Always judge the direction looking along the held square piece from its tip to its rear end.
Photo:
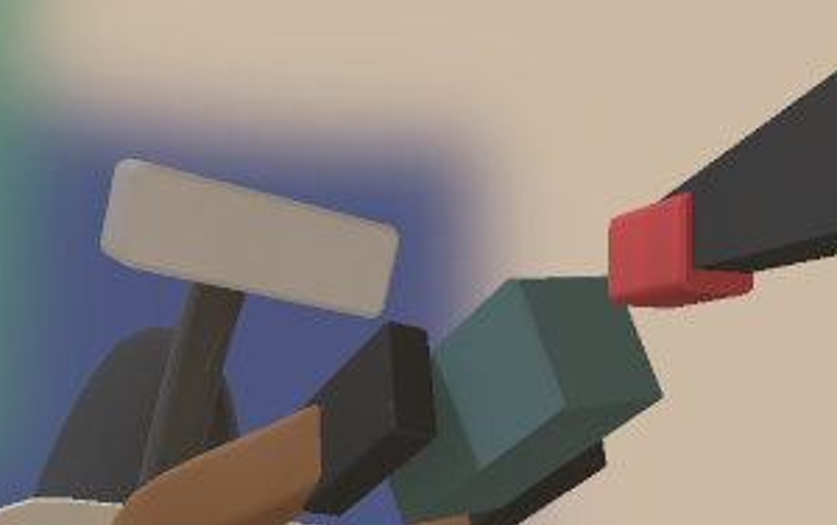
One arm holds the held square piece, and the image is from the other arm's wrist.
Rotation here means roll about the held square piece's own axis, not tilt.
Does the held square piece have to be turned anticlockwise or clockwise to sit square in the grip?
clockwise
